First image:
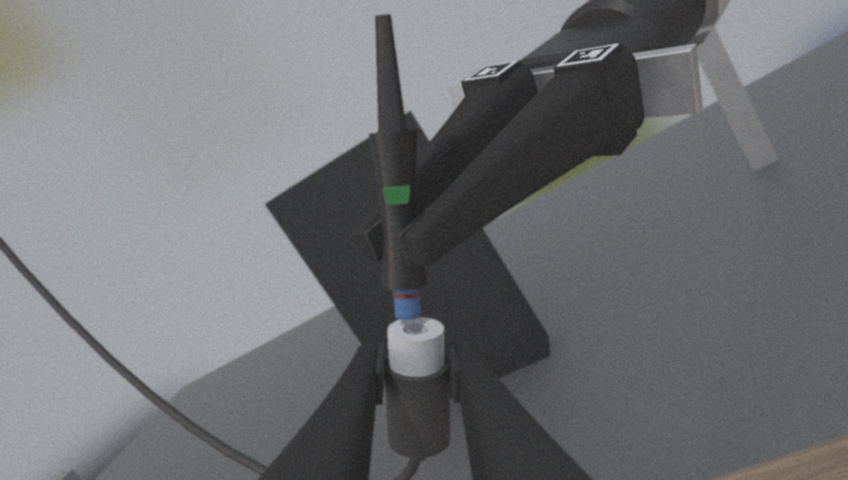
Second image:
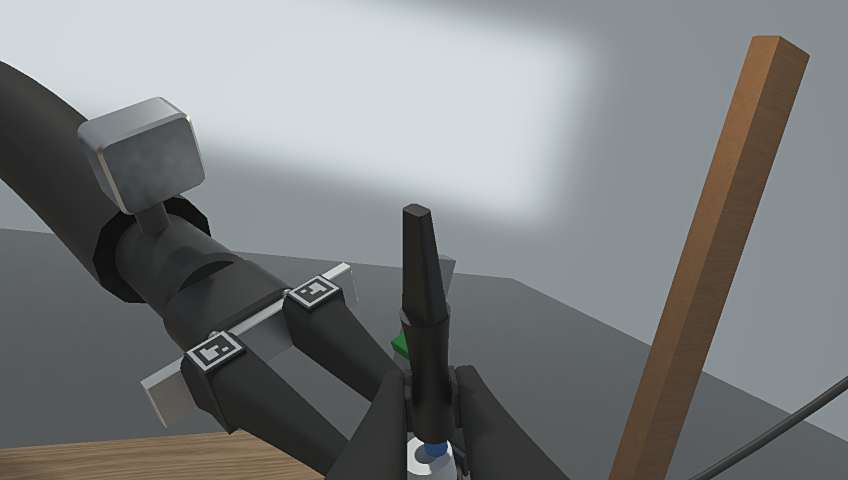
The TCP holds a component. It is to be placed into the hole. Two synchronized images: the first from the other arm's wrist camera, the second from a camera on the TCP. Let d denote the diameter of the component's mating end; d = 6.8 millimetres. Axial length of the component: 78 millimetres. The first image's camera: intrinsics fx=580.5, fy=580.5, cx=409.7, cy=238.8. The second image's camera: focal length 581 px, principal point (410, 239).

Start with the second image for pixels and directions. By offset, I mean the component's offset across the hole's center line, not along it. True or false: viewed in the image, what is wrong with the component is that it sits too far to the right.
True
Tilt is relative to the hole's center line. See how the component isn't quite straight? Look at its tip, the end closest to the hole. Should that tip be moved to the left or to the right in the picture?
Right
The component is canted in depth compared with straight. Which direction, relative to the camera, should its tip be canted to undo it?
Toward the camera
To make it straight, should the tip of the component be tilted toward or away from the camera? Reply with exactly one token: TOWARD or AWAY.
TOWARD
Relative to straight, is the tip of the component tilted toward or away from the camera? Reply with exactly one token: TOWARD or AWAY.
AWAY
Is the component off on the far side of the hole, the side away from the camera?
No
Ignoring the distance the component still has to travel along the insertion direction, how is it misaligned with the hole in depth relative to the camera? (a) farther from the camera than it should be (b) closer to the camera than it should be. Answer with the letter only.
b
